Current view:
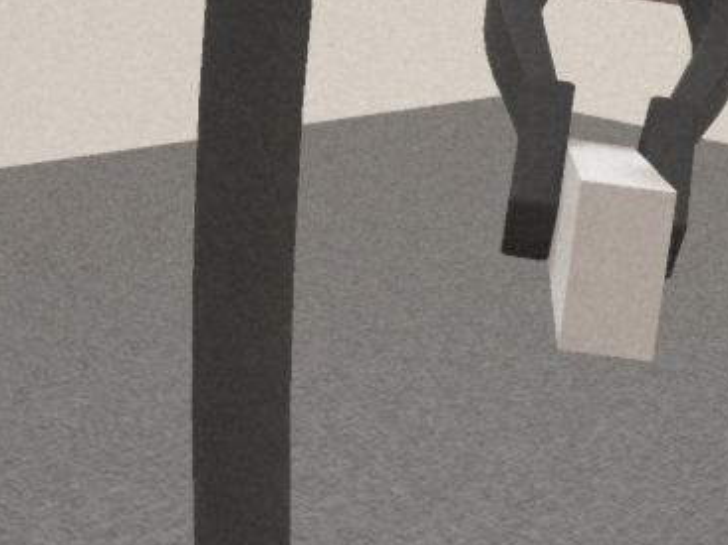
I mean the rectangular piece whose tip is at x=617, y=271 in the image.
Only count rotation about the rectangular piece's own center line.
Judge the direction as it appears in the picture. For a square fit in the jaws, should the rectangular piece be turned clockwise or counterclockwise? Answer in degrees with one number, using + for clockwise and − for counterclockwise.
1
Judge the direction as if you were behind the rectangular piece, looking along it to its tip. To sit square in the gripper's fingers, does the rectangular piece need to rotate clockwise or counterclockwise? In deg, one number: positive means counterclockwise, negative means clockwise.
1
